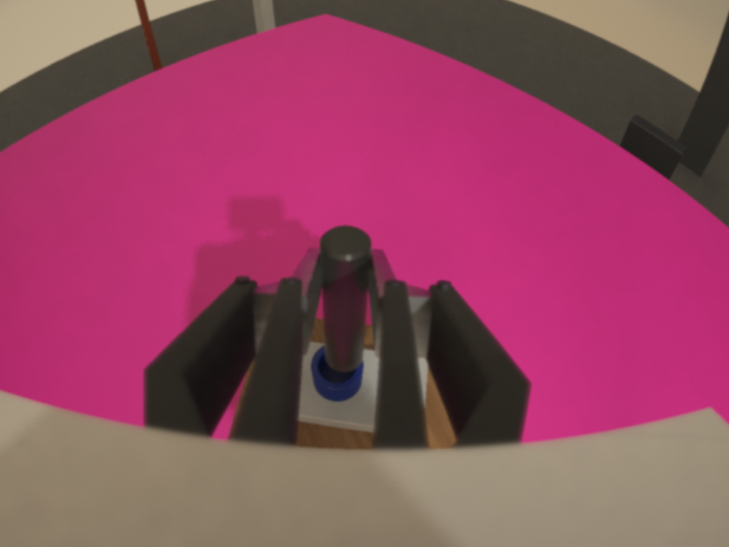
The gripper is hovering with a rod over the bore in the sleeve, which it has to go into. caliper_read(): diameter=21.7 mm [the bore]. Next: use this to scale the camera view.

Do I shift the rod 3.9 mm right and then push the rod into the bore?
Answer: No. That move goes the wrong way. Tilt the rod's top 7° to the near side, pivoting on its tip. Move the rod 3.9 mm left. Then push it straight in.

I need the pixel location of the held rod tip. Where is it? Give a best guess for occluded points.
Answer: (344, 357)

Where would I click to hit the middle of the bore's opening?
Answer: (337, 364)

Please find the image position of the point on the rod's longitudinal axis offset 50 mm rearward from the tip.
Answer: (345, 297)

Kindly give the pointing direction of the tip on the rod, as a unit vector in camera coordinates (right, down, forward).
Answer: [0.05, 0.73, 0.68]

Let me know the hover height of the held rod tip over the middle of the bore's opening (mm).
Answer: 10.9 mm

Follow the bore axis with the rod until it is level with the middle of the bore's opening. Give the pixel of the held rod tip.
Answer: (344, 365)

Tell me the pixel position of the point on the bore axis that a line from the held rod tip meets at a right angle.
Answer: (336, 356)
